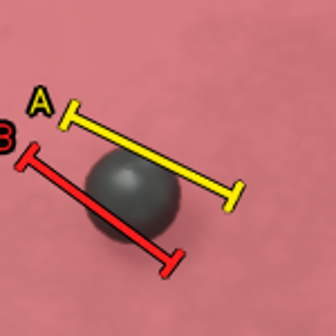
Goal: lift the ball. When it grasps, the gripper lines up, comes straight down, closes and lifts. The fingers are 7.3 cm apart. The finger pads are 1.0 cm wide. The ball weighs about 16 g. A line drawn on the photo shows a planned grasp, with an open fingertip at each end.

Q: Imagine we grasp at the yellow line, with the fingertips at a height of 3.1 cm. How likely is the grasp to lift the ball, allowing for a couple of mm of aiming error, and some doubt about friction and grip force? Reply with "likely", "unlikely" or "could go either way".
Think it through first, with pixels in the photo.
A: Open fingertips: (69, 115) and (233, 196)
Way in: clear.
The fingers overlap it by 0.5 cm from their tips.
They meet a corner or a slope.
That's too steep for friction to hold.
Answer: unlikely
